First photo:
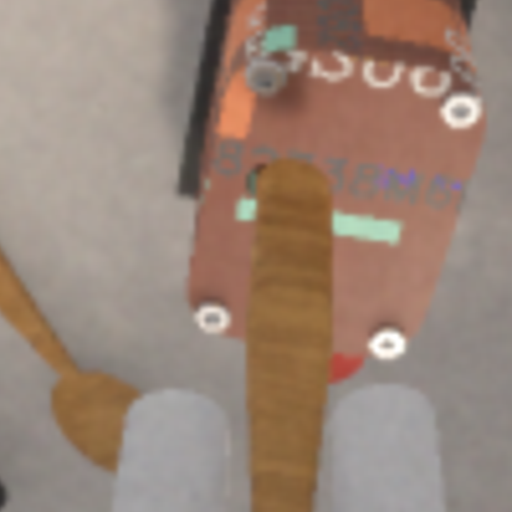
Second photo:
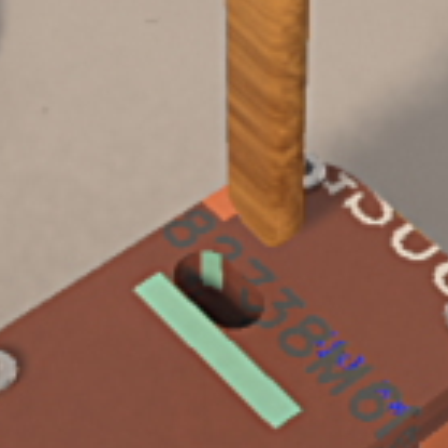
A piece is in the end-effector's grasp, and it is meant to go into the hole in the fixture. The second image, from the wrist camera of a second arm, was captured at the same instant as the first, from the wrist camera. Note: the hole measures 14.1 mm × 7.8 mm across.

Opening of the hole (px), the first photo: (287, 185)
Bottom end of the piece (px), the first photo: (294, 168)
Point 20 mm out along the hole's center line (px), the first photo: (285, 260)
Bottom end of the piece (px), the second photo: (264, 228)
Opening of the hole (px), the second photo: (218, 289)
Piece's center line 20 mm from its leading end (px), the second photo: (265, 117)
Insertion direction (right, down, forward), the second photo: [0.03, 0.64, 0.77]
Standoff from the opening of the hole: 6 mm
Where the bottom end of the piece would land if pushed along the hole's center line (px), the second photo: (263, 258)
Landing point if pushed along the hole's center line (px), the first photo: (295, 147)
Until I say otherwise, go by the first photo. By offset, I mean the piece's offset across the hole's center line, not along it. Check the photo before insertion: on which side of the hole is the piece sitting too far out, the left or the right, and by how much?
The right, 1 mm
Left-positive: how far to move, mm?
1 mm
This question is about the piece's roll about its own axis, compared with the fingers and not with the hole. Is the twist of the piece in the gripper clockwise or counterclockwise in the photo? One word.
clockwise
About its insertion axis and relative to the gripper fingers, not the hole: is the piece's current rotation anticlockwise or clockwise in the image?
clockwise
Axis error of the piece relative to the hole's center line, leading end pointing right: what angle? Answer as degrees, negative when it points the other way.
1
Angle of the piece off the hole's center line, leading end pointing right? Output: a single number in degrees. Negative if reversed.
1
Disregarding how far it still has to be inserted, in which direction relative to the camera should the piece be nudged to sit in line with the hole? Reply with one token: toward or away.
away
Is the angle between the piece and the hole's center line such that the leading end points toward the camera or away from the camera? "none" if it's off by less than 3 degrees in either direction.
none
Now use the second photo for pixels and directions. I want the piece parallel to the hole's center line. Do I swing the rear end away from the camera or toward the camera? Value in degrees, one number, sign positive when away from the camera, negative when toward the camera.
-1
